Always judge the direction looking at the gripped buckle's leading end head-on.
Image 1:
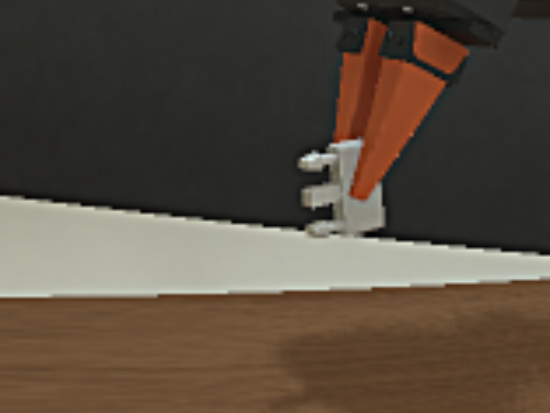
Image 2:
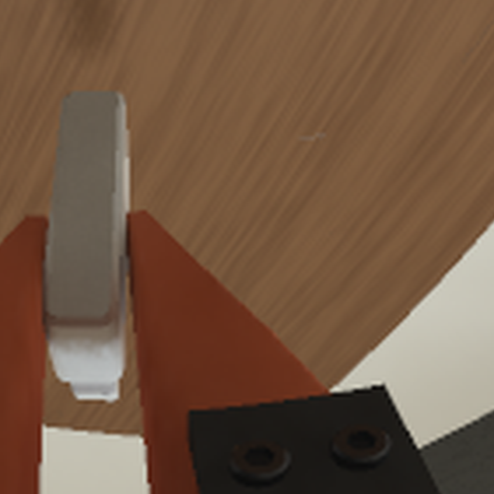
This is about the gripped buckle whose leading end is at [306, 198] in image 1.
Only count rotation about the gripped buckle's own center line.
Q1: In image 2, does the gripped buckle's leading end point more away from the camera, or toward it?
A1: Away

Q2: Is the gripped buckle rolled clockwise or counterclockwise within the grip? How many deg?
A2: Counterclockwise, 5 degrees

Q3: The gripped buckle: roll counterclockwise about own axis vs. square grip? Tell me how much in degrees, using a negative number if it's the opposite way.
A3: 5
